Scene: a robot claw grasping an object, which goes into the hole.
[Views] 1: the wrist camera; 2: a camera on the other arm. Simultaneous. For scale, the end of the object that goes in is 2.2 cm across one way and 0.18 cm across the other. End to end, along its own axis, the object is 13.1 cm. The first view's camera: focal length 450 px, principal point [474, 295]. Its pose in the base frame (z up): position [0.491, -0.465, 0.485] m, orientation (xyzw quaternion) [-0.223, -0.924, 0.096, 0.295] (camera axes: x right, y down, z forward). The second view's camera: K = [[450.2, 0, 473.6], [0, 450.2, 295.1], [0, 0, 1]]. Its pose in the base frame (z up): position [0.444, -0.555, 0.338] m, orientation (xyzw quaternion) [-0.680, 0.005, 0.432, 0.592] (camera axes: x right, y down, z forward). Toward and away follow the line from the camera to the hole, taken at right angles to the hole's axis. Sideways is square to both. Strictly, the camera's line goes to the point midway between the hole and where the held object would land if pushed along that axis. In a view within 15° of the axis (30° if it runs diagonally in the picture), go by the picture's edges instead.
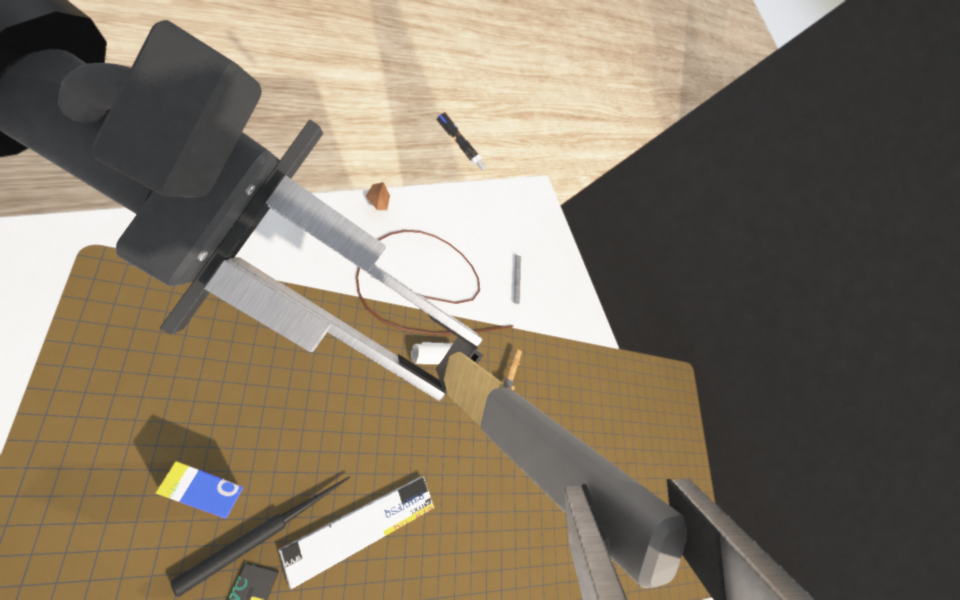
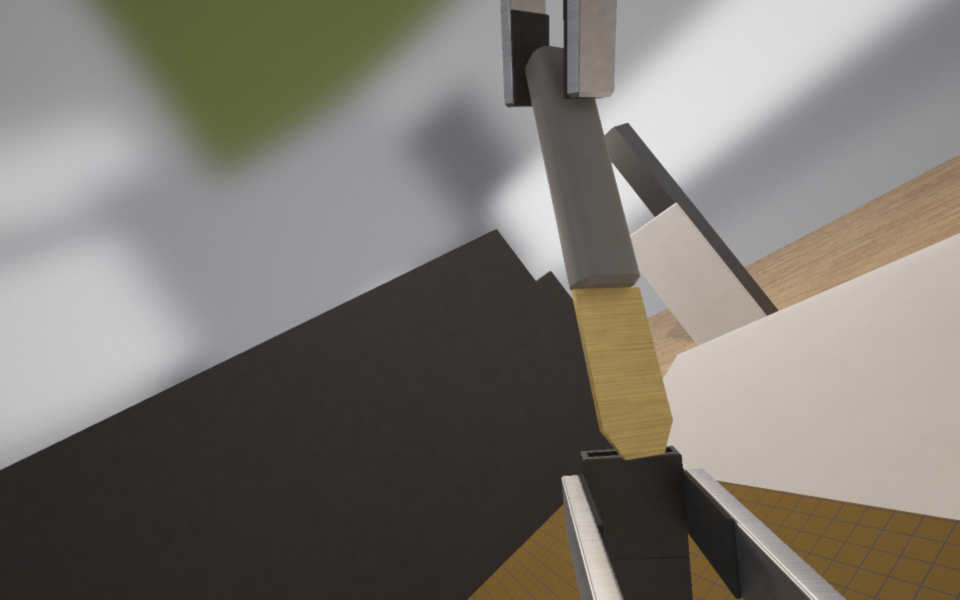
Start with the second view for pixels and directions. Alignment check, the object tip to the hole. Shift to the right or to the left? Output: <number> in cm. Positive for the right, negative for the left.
-0.4
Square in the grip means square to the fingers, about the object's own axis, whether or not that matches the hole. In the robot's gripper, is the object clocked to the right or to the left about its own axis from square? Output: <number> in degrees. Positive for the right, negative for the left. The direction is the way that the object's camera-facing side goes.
-22
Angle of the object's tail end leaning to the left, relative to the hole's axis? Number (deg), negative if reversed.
8
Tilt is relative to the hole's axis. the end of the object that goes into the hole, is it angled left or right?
right
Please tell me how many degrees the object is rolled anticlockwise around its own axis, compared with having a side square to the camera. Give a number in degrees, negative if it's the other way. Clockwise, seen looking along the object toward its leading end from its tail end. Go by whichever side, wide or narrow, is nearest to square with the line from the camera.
36
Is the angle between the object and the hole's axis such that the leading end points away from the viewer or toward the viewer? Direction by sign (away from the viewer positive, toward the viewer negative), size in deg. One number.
-19
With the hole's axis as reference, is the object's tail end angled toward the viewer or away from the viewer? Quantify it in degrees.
19° away
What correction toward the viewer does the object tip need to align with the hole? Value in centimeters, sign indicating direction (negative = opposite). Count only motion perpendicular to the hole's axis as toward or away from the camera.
-0.9
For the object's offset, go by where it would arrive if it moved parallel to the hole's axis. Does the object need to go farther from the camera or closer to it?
Farther from the camera, by 9 mm.
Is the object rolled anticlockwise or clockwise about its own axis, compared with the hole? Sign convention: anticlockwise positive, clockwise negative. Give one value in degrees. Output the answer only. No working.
24
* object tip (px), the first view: [447, 367]
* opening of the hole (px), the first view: [463, 373]
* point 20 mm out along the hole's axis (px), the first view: [470, 384]
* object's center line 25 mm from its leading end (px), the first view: [470, 387]
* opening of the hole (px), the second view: [629, 452]
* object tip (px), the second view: [644, 456]
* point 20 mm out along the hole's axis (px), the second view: [623, 382]
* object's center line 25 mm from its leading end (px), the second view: [622, 362]
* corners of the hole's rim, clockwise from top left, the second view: [586, 452], [669, 447], [673, 451], [588, 457]
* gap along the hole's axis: 0.3 cm
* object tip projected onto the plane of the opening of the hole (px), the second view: [645, 466]
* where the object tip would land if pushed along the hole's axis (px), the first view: [446, 366]
